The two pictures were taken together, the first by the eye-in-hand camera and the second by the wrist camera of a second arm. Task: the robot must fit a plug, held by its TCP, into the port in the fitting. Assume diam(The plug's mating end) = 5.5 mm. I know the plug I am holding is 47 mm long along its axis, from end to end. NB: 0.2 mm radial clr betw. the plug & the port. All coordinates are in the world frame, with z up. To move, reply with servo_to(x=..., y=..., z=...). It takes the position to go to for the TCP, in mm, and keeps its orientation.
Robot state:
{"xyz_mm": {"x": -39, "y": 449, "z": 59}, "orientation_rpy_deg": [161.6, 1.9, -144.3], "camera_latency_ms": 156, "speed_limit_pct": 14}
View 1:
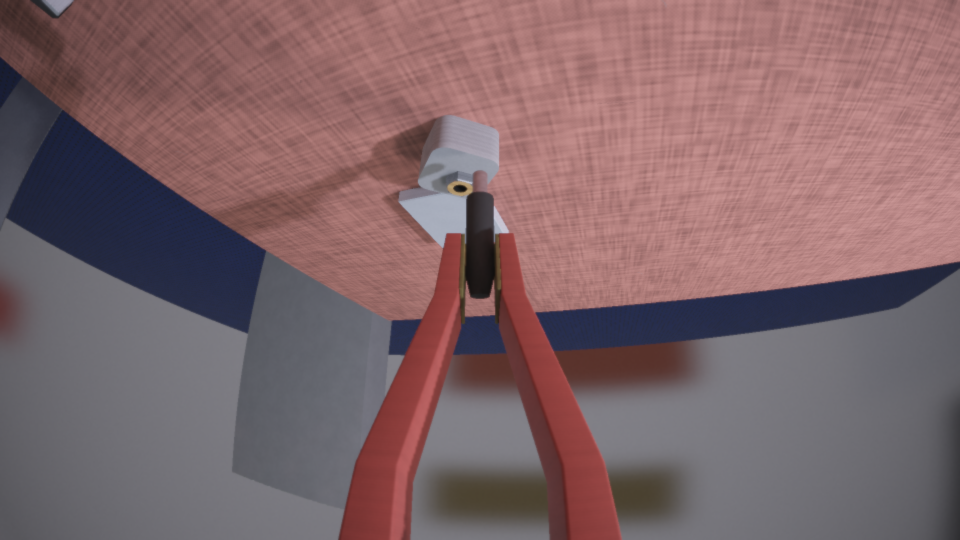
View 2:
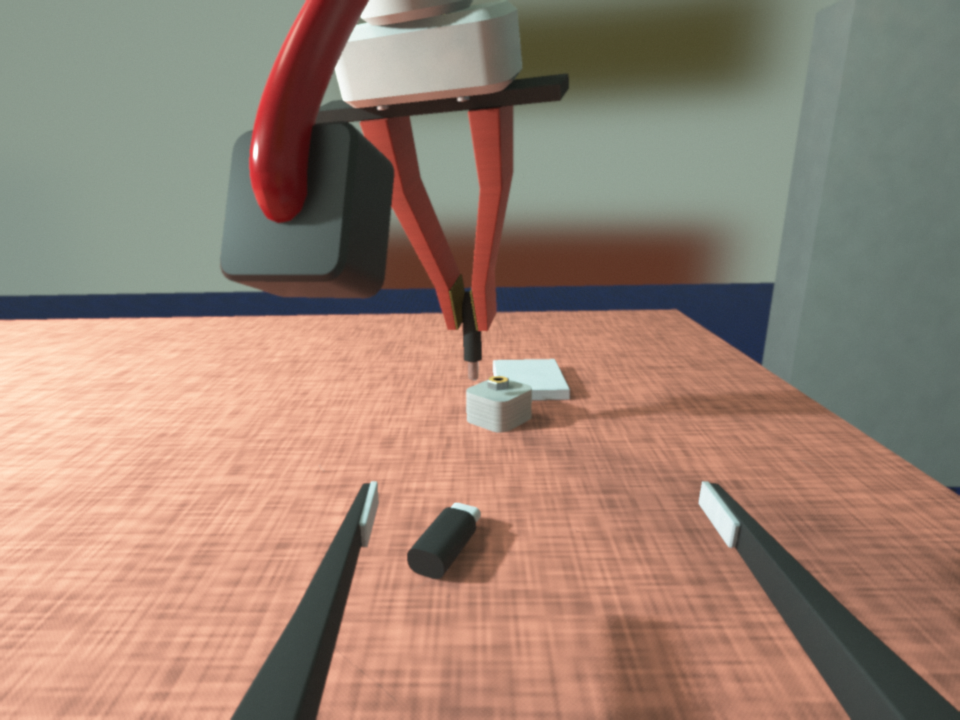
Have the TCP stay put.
servo_to(x=-39, y=449, z=59)
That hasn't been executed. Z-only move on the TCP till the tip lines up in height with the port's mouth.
servo_to(x=-39, y=449, z=54)
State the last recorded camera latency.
156 ms
